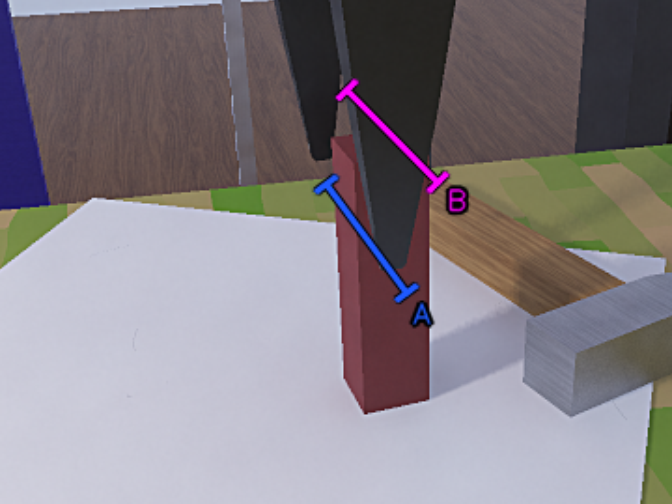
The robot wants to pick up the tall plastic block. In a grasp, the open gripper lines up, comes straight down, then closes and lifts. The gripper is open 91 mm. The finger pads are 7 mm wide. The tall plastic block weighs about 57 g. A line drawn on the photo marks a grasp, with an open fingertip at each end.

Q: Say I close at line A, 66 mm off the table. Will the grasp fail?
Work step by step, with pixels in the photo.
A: Open fingertips: [326, 184] and [406, 292]
Way in: clear.
The fingers overlap it by 31 mm from their tips.
Width at the pads: 25 mm
Once gripped, the pads press on it head-on.
Weight: about 57 g
Center of mass: [382, 275], 7 mm horizontally from the middle of where it's gripped
The pads can hold that.
Answer: No.
